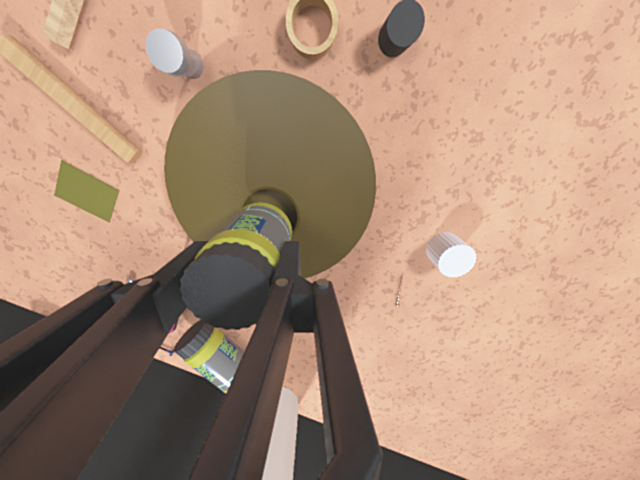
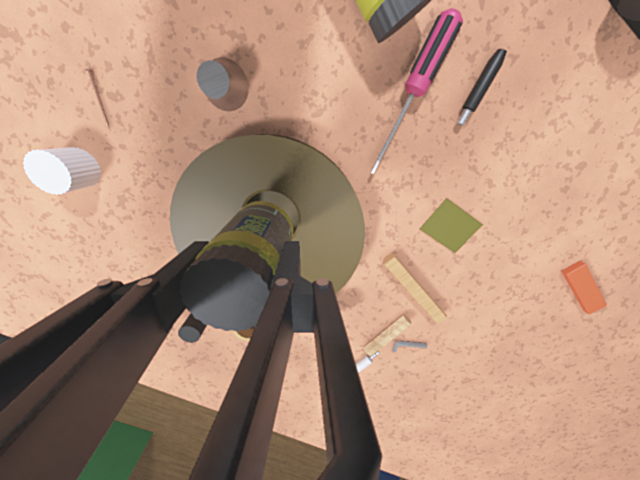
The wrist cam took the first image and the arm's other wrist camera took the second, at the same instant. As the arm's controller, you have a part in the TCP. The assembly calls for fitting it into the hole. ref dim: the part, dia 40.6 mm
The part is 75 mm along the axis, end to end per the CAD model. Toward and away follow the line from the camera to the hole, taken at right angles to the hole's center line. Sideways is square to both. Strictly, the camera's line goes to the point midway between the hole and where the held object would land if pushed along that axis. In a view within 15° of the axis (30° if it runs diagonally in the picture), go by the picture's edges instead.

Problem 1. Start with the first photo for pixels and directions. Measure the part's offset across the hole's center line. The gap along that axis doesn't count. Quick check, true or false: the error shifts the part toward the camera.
False
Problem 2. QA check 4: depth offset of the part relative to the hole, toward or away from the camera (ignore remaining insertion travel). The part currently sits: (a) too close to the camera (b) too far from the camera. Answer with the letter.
b
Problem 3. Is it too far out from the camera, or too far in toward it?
Too far out from the camera, 1.3 mm.
